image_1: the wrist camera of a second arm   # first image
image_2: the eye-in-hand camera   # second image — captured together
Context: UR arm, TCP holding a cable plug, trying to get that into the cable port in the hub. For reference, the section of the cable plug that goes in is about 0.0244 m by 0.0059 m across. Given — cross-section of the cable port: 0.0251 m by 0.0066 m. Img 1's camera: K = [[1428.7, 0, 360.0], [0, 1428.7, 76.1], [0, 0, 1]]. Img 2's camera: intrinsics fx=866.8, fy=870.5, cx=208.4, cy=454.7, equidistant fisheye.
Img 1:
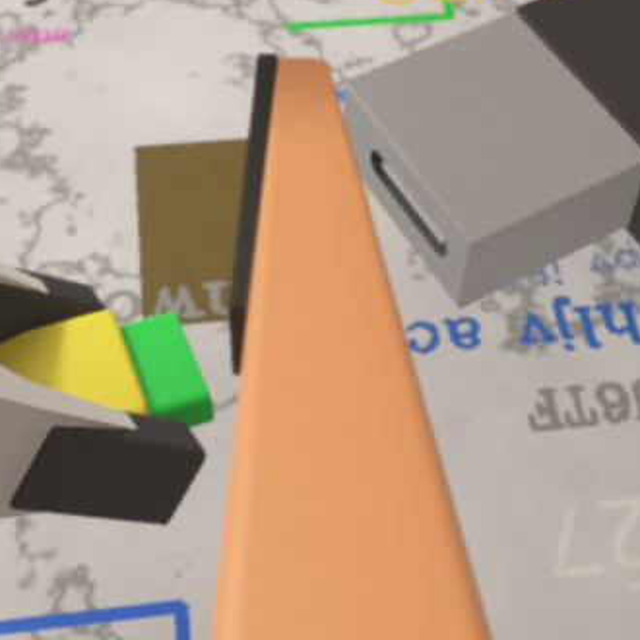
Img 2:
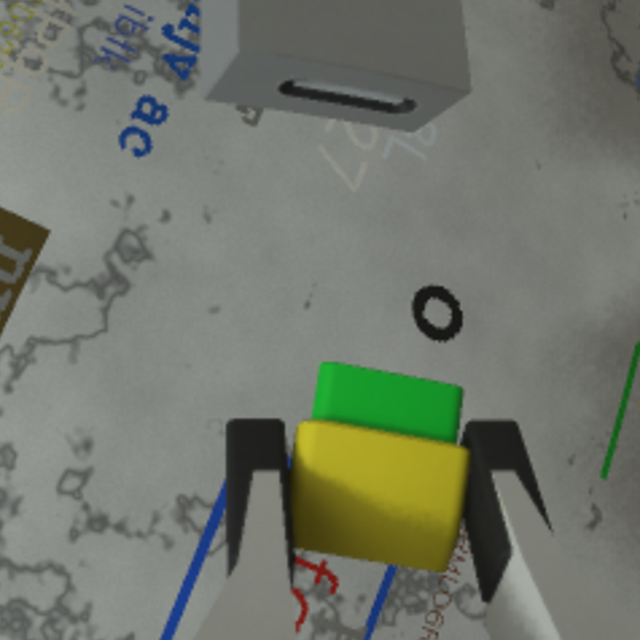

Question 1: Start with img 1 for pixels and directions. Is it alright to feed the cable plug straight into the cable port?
No. Tilt the cable plug's tail end 9° down in the image and 5° toward the camera, pivoting on its leading end. Roll it 17° clockwise, as seen from its tail end. Move the cable plug 9.3 mm up in the image. Then guide it straight in.
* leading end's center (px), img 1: [193, 364]
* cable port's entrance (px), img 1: [407, 203]
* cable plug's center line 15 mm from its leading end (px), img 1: [103, 390]
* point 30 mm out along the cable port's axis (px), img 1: [257, 271]
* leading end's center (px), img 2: [392, 376]
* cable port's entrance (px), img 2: [349, 96]
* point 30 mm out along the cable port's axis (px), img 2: [357, 268]
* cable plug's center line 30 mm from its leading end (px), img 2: [364, 559]
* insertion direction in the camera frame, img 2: [0.00, -1.00, 0.03]
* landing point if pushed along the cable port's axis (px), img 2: [381, 114]
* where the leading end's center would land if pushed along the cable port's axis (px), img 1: [431, 251]
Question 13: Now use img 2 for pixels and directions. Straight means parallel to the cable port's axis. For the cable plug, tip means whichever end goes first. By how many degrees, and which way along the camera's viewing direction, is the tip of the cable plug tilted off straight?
5° away from the camera
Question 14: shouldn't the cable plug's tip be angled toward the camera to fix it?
yes
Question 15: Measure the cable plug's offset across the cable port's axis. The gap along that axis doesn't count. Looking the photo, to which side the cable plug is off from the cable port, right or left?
Right
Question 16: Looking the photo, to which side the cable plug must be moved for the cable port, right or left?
Left
